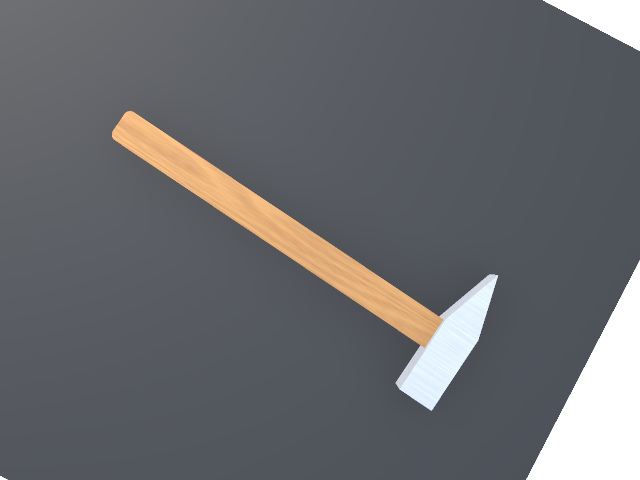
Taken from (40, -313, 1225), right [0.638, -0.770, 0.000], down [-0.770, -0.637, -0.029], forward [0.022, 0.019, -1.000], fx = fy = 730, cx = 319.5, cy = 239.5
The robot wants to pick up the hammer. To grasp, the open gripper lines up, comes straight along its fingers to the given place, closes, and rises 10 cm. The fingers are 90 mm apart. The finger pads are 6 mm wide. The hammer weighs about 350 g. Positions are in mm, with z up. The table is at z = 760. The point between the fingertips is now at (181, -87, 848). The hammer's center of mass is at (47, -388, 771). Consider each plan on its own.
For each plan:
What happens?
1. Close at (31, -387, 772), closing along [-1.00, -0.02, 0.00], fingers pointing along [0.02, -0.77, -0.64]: It's held firmly, and lifts cleanly.
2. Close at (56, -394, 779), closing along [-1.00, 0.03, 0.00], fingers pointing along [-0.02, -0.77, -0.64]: It slips out as the fingers close.
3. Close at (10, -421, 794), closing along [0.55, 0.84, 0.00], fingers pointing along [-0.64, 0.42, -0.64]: The fingers miss it, and close on air.
